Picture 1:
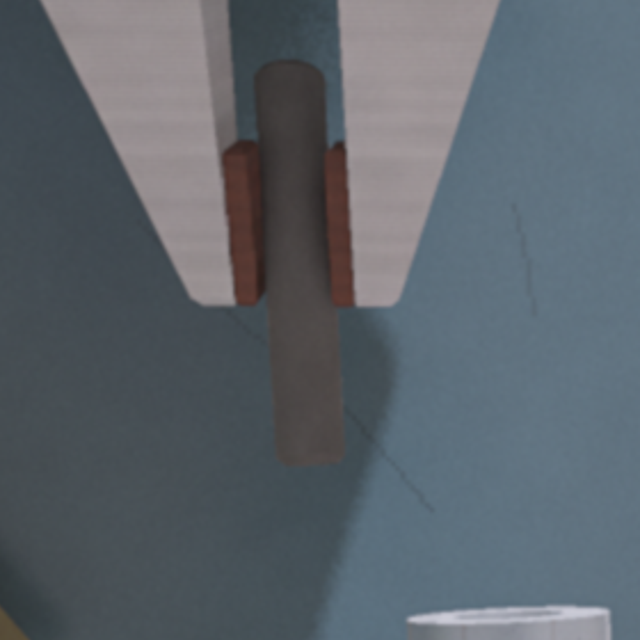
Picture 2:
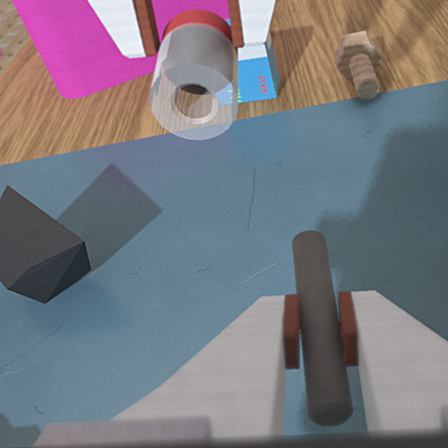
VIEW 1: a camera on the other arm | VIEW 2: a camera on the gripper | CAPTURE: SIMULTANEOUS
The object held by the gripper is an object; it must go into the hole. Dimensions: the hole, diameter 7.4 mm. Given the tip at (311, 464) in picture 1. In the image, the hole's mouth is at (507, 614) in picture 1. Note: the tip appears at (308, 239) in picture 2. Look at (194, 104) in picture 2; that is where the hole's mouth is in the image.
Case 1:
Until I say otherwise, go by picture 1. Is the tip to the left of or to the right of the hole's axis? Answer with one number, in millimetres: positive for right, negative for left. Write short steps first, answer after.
Tip at (311, 464), hole at (507, 614)
Gap along the axis ≈ 14.4 mm
Pushed straight in, it lands at (319, 606)
Its miss has a component of 185.9 px left
Scale that way ≈ 10.94 px/mm
Offset = 185.9 / 10.94 = 17.0 mm
Answer: -17.0
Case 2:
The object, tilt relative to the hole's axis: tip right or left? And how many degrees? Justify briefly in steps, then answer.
Tip at (311, 464)
30 mm back along its center line: (293, 157)
If it were straight, that would be at (293, 157)
The difference has a component of 0.0 px right
At about 10.2 px/mm, that's 0.0 / 10.2 = 0.0 mm
Its back end leans asin(0.0 / 30) = 0° that way
Answer: 0°
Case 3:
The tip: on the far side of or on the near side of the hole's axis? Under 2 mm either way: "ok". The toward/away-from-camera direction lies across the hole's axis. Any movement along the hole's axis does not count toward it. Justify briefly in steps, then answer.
Picture 1: tip at (311, 464), hole at (507, 614)
Picture 2: tip at (308, 239), hole at (194, 104)
Let g be the gap along the axis, d the offset away from picture 1's camera, and s the offset to the right in picture 1
s ≈ -17.0 mm
In picture 1 it looks 16.0 mm out along the axis: 1.0 g + 0.07 d + 0.01 s = 16.0
In picture 2 it looks 23.4 mm out along the axis: 0.53 g + 0.79 d + 0.31 s = 23.4
Solving: g = 14.3 mm, d = 26.7 mm
Answer: Far side
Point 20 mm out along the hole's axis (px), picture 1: (497, 365)
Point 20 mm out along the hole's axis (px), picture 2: (187, 169)
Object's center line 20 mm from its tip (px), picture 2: (318, 320)
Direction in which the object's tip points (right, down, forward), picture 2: [-0.08, -0.71, 0.70]
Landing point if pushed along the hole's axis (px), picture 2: (302, 193)
